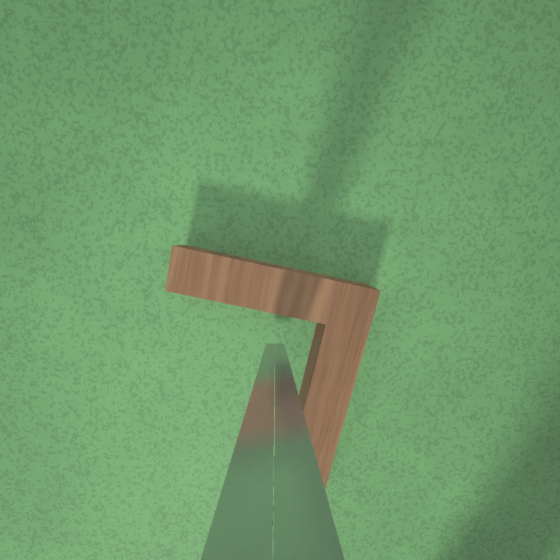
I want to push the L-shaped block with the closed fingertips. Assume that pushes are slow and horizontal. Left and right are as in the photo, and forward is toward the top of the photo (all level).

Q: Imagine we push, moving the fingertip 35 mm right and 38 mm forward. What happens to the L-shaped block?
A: It slides, and turns clockwise by about 5° (seen from above).
